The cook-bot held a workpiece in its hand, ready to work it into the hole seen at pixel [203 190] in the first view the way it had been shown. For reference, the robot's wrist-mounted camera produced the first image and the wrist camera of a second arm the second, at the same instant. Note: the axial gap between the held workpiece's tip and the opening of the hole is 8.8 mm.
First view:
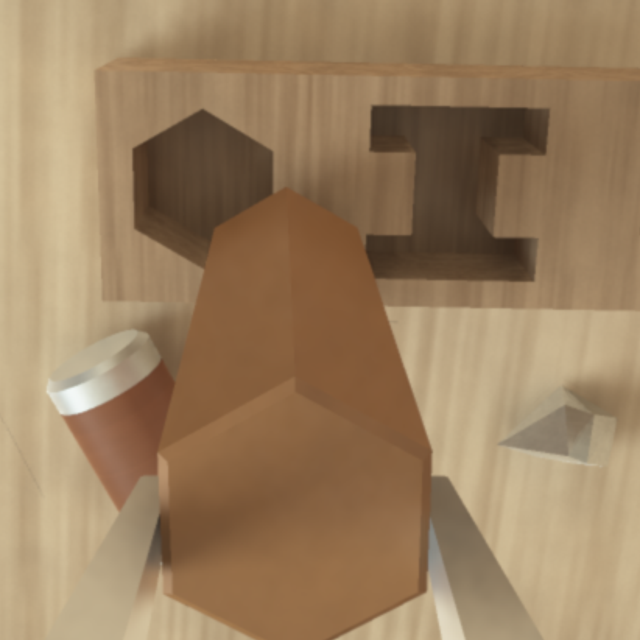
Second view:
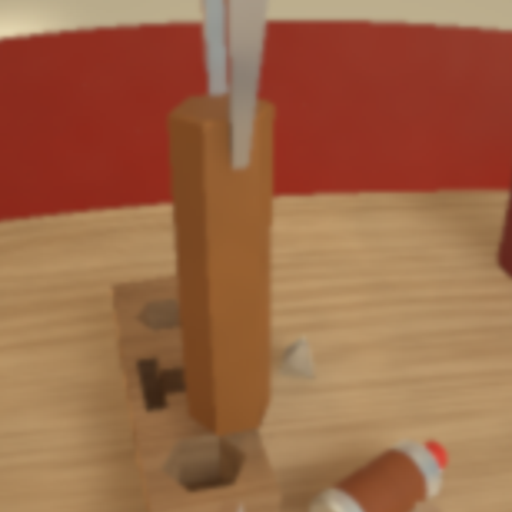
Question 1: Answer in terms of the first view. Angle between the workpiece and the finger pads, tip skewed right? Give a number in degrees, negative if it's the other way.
-1

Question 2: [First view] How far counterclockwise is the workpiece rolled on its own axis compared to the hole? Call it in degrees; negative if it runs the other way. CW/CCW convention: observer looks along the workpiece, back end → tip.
1

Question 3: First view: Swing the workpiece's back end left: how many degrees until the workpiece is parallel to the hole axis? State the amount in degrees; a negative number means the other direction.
1

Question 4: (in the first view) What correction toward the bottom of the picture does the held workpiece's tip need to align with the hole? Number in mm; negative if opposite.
-14.9

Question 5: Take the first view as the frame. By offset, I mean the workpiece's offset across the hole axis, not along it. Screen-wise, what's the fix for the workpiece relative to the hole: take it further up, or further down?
Take it further up on the screen.

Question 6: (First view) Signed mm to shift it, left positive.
18.2 mm

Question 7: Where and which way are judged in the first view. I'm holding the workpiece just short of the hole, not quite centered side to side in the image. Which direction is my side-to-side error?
Rightward.

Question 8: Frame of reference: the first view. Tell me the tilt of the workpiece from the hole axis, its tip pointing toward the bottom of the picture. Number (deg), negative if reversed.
1

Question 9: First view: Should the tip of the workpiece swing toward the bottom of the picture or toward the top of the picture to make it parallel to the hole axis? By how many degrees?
up, 1 degree

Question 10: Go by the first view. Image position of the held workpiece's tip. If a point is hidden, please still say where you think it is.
(286, 266)

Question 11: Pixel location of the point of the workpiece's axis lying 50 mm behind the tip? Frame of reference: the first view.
(288, 331)

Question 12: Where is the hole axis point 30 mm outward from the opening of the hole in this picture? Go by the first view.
(191, 218)

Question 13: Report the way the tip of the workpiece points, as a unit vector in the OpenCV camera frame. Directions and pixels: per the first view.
[-0.01, -0.31, 0.95]

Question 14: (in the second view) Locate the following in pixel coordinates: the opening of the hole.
(204, 462)

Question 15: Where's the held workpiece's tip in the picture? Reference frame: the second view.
(229, 410)

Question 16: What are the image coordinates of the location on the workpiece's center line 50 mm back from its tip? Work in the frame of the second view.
(225, 308)

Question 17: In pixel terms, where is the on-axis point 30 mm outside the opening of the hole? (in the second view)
(201, 404)

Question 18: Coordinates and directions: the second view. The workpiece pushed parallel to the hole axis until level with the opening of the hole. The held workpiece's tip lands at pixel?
(230, 426)

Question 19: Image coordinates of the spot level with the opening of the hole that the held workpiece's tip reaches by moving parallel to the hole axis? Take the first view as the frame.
(286, 257)
